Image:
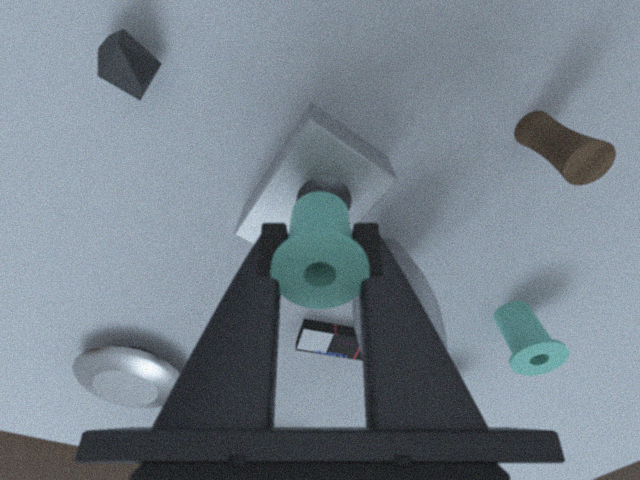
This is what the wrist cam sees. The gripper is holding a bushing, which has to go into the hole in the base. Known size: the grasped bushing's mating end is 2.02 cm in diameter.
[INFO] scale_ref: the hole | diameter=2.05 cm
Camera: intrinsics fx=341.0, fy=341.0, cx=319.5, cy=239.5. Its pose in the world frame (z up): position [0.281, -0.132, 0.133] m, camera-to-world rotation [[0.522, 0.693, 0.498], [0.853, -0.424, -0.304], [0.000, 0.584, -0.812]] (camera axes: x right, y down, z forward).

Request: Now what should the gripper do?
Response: Move the bushing 1.5 mm right and 1.2 mm to the near side. Then push it straight in.

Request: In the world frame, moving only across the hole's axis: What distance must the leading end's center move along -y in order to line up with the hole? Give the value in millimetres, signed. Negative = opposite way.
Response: -1.9

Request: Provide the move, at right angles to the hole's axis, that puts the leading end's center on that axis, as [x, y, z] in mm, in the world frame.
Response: [-0.3, 1.9, 0.0]

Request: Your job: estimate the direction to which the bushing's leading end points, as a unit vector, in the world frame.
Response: [0.00, 0.00, -1.00]

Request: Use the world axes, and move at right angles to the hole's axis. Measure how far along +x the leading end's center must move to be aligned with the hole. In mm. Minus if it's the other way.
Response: -0.3

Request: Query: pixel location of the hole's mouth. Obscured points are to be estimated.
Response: (323, 201)

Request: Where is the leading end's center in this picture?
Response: (319, 217)

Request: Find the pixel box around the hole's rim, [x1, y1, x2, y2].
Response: [296, 176, 351, 225]

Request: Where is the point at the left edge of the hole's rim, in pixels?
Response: (296, 202)

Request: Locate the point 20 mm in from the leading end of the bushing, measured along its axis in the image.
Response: (319, 252)

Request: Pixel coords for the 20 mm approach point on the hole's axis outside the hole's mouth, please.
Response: (324, 232)

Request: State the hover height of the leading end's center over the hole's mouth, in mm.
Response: 8.9

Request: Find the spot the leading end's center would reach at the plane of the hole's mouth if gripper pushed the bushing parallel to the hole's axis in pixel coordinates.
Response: (319, 204)

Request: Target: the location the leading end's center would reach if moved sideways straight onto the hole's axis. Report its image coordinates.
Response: (324, 214)

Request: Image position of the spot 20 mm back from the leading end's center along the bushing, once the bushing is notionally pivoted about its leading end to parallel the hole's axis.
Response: (319, 252)
